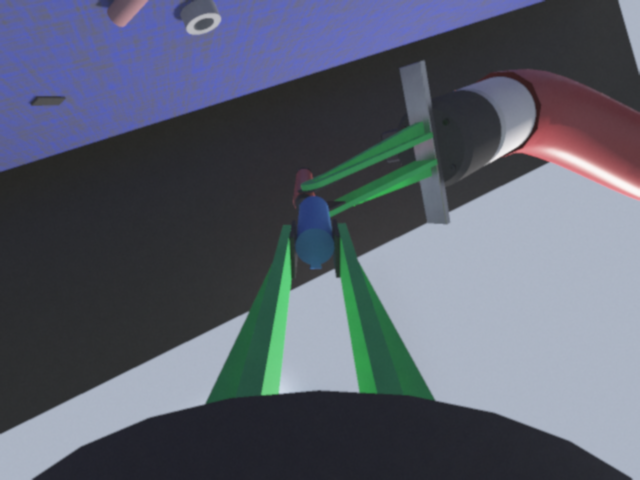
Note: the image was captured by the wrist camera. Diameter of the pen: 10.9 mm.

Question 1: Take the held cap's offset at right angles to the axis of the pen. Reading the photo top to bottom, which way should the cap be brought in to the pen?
Toward the bottom
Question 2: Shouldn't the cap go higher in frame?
No
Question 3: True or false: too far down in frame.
False
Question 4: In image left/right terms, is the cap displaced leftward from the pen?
No
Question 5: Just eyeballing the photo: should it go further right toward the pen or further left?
It should go further left.
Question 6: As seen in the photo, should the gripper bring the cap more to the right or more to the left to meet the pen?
It should bring it more to the left.
